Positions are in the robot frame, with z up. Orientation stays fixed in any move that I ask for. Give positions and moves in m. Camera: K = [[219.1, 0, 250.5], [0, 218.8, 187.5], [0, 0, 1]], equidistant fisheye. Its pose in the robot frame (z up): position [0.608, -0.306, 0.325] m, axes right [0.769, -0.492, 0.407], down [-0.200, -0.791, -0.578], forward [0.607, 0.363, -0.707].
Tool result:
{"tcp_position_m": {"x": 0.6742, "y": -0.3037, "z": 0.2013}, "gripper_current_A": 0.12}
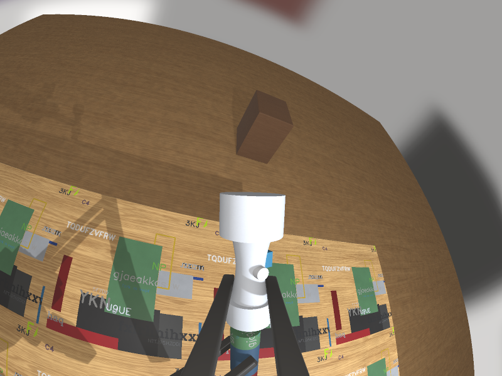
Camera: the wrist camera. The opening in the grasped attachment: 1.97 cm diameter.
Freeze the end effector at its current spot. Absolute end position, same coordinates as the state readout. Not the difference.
{"x": 0.6742, "y": -0.3037, "z": 0.2013}
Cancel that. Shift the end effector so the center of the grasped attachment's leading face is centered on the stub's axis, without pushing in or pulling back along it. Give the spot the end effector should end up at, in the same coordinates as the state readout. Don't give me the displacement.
{"x": 0.6716, "y": -0.3038, "z": 0.2024}
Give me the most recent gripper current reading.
0.12 A
